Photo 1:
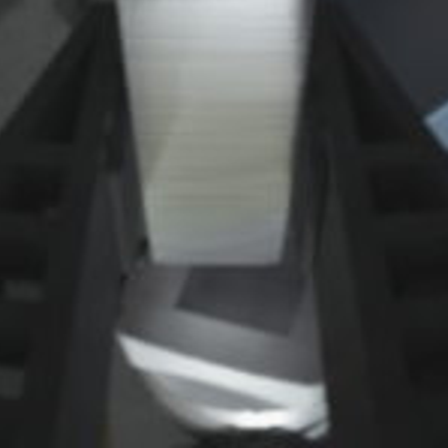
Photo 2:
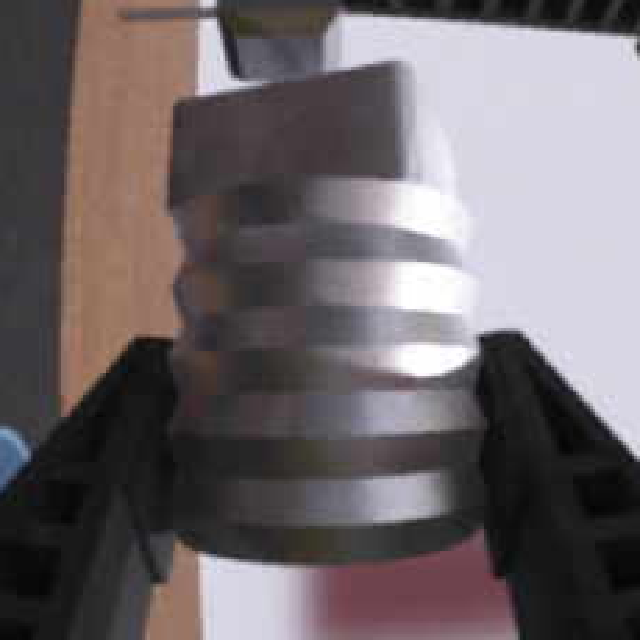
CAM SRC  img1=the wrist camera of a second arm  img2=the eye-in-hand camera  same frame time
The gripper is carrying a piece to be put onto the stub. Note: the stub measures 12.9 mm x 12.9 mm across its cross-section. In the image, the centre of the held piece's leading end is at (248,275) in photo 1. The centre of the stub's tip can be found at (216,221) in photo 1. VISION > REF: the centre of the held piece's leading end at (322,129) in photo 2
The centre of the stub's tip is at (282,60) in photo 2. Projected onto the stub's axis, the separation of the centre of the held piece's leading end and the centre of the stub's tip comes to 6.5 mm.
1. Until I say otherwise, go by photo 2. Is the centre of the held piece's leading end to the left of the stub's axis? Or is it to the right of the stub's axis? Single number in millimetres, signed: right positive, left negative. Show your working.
Leading end at (322,129), stub at (282,60)
Gap along the axis ≈ 6.5 mm
Pushed straight on, it lands at (321,76)
Its miss has a component of 39.4 px right
Scale that way ≈ 9.22 px/mm
Offset = 39.4 / 9.22 = 4.3 mm
Final answer: 4.3

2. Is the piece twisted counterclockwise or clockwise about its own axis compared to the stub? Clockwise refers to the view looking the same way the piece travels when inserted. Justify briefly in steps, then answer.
Across its leading end, its midline runs from (220,145) to (433,110)
Matched to the stub, that would run from (209,131) to (434,126)
So it's rolled about 18° counterclockwise
Final answer: counterclockwise

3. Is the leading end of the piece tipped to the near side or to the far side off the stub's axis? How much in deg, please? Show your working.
If it were straight, the piece would be seen about 64° from end-on
It's seen about 66° from end-on
Its rear end leans 66 - 64 = 2° to the far side, so its leading end points to the near side
Final answer: near side, 2°

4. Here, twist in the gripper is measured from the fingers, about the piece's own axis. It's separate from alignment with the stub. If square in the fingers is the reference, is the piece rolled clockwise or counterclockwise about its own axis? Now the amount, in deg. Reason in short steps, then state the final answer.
Across its leading end, its midline runs from (220,145) to (433,110)
Square in the fingers, that would run from (210,131) to (434,126)
So it's rolled about 18° counterclockwise
Final answer: counterclockwise, 18°

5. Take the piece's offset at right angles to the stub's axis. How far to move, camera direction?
3.4 mm toward the camera.
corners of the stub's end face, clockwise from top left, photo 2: (235,37), (324,35), (324,80), (244,82)
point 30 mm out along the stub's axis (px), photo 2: (279,347)
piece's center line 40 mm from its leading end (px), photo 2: (330,522)
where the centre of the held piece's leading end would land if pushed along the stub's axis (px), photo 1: (249,253)

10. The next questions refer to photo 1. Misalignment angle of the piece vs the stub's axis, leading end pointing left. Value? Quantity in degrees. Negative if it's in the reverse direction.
2

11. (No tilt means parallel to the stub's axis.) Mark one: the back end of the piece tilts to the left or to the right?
right

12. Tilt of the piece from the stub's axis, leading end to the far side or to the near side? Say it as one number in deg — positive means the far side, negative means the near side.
0
